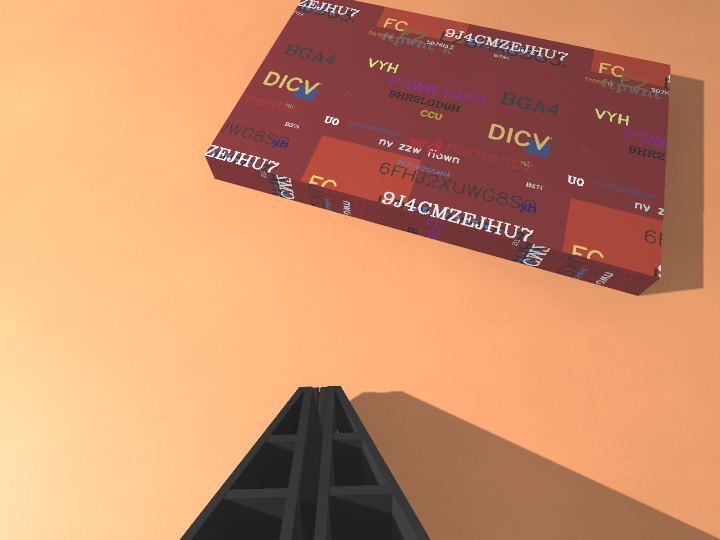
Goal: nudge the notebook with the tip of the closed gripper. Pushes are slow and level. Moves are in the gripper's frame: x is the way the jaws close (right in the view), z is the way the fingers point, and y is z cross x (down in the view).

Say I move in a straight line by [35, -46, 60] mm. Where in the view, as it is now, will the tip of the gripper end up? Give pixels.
[428, 173]

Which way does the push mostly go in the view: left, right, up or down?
up

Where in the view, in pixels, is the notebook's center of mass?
[447, 120]

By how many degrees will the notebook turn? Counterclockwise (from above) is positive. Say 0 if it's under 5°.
0

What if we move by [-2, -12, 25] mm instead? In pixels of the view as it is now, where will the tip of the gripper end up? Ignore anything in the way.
[317, 316]
